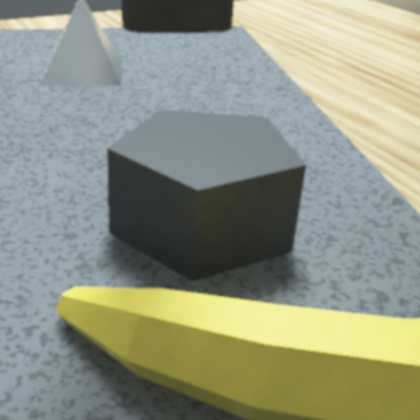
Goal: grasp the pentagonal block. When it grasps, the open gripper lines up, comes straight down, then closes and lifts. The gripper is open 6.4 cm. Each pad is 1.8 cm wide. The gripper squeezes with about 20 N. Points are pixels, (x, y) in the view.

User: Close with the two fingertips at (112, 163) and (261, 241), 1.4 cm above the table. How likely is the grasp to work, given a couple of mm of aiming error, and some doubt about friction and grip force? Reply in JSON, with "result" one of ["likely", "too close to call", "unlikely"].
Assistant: {"result": "likely"}
